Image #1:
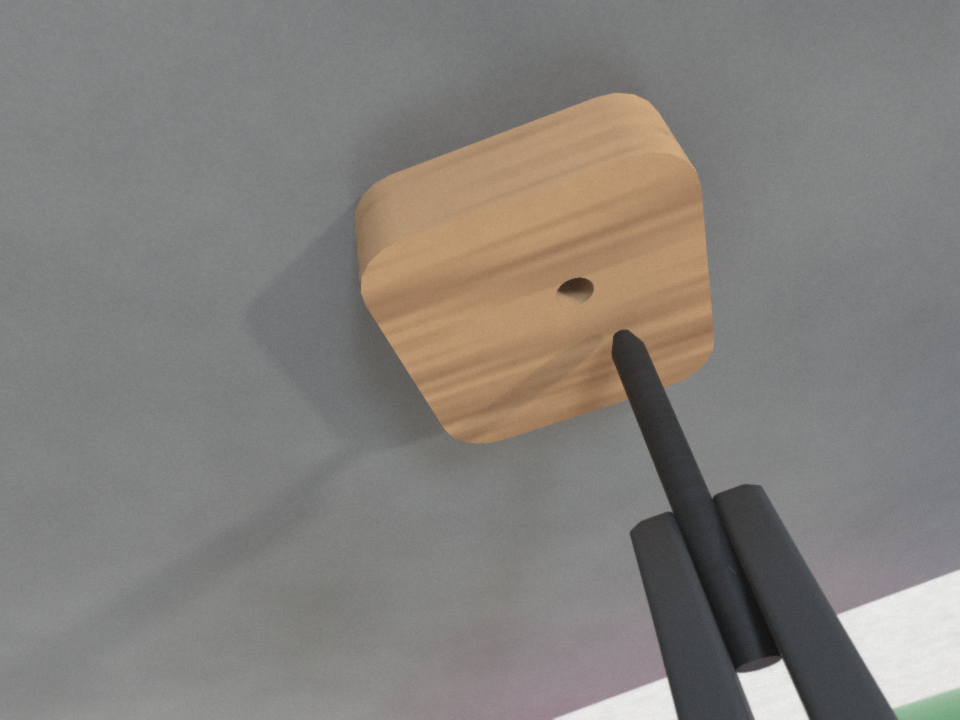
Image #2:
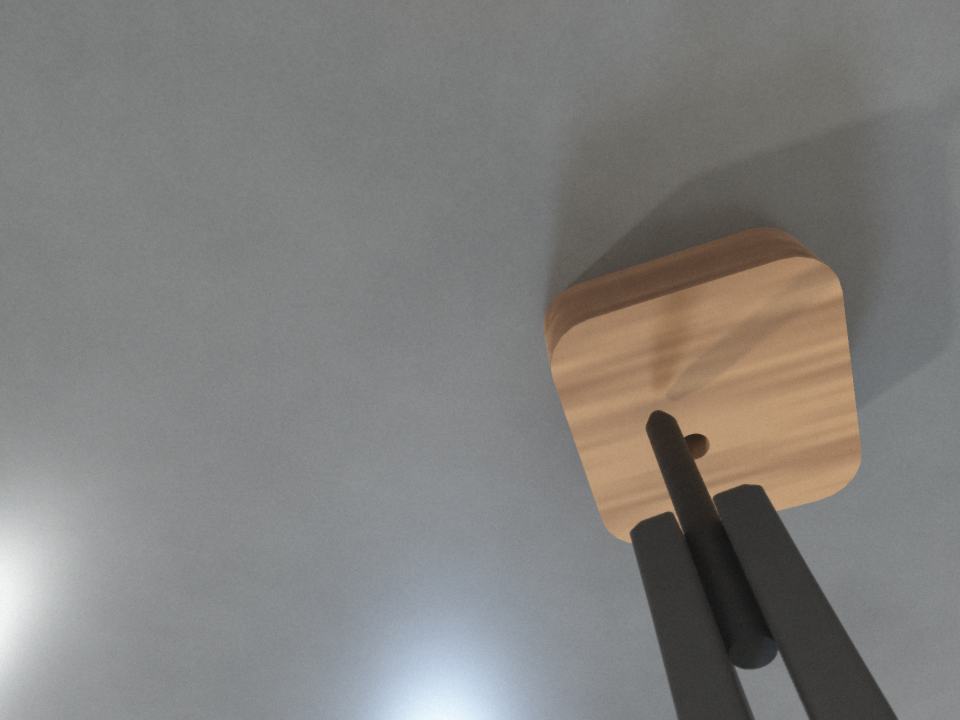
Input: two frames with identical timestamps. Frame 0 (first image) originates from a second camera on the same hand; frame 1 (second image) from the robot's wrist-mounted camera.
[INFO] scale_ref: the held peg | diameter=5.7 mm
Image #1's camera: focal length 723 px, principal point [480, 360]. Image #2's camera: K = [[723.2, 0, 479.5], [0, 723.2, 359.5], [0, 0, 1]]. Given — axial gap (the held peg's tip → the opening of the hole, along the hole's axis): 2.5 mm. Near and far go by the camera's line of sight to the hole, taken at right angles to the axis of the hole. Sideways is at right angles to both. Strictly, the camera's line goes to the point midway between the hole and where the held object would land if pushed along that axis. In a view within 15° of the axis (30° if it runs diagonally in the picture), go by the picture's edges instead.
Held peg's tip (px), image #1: [621, 335]
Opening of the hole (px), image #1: [574, 292]
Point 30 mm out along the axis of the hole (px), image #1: [633, 449]
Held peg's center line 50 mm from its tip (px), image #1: [747, 638]
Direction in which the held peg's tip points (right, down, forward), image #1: [-0.18, -0.76, 0.62]
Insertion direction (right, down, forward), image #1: [-0.17, -0.74, 0.65]
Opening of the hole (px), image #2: [693, 446]
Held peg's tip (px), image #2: [657, 417]
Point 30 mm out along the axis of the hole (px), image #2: [745, 559]
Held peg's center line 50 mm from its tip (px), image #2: [744, 631]
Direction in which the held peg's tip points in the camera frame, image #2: [0.01, -0.45, 0.90]
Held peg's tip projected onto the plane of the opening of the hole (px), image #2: [654, 409]
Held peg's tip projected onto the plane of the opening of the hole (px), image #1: [617, 324]
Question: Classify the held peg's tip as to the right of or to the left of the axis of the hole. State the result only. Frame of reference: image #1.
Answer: Right
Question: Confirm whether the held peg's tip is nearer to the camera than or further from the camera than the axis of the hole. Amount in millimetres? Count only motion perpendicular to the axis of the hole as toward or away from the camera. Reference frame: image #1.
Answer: Further, 11.1 mm
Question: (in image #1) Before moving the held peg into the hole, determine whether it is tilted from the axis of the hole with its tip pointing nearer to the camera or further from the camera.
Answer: Nearer
